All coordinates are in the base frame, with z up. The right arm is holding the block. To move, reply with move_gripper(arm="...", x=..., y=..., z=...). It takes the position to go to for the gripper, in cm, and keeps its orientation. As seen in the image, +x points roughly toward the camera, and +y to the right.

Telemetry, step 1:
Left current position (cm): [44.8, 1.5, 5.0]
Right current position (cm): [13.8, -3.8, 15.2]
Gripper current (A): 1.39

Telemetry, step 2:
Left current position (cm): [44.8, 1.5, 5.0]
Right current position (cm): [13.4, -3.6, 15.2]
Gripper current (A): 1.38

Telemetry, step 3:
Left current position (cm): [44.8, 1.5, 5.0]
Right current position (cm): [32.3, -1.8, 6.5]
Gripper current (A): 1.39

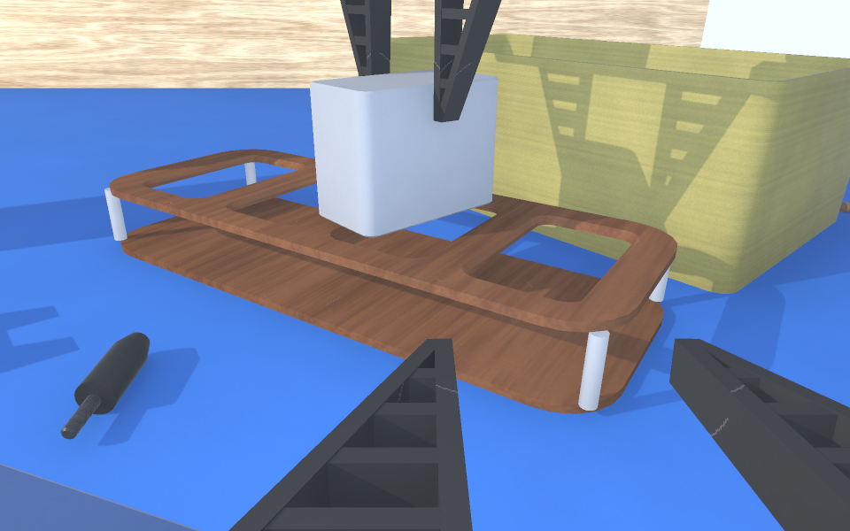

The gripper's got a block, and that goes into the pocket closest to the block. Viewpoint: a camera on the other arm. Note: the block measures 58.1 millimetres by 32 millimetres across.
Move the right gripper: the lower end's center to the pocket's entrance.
move_gripper(arm="right", x=32.5, y=-1.3, z=6.1)
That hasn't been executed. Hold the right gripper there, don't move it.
move_gripper(arm="right", x=32.3, y=-1.8, z=6.5)
